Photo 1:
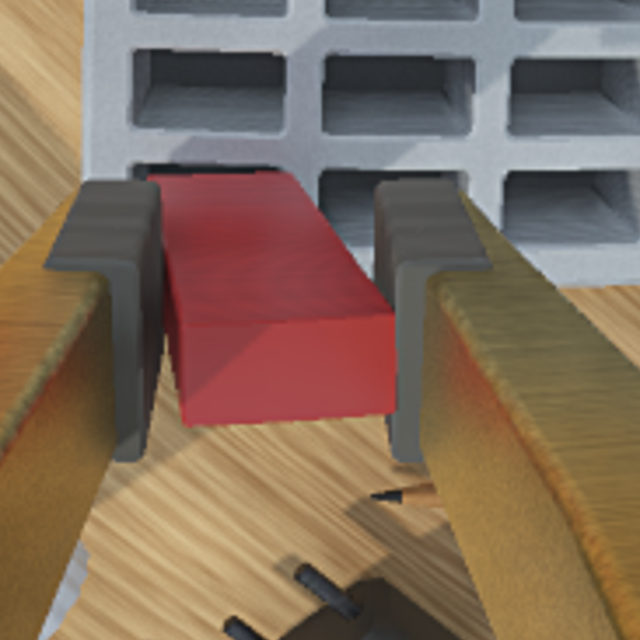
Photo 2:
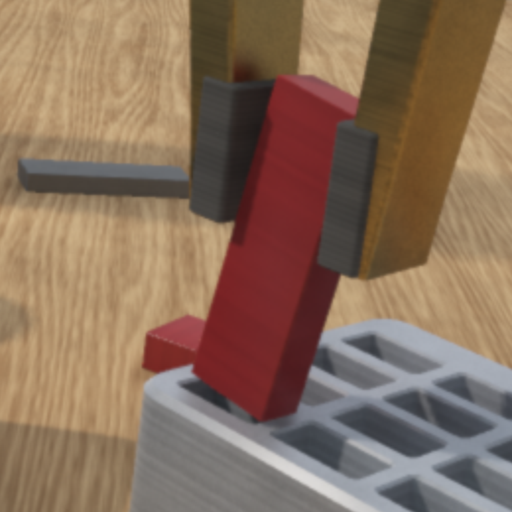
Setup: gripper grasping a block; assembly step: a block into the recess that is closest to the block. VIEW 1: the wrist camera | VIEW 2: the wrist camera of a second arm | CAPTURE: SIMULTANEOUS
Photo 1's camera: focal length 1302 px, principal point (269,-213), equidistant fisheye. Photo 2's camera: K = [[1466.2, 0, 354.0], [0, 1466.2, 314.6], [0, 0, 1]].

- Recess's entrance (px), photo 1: (205,205)
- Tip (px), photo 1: (220,210)
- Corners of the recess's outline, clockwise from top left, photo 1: (130,163), (283,169), (280,246), (129,240)
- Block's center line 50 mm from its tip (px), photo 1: (267,317)
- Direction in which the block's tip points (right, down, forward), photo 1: [-0.14, 0.07, 0.99]
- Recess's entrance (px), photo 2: (234,397)
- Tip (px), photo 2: (243,392)
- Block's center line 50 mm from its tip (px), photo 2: (309,176)
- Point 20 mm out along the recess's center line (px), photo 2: (247,309)
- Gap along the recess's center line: 1.9 mm
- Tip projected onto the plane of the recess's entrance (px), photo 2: (242,401)
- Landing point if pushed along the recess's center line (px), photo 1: (221,206)

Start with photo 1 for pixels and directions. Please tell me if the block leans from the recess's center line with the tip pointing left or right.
Left

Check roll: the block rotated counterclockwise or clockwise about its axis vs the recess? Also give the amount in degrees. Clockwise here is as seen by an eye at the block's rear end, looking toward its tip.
Counterclockwise, 1.8 deg

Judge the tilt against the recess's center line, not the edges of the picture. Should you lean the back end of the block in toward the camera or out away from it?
away

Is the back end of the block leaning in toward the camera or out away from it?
toward

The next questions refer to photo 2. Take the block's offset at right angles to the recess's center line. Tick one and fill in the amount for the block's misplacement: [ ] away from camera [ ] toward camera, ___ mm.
Toward camera, 1.6 mm

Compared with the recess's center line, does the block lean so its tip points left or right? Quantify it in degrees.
Left, 8.1 deg

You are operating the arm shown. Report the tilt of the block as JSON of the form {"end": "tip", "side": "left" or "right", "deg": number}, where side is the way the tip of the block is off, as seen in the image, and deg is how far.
{"end": "tip", "side": "left", "deg": 8.1}
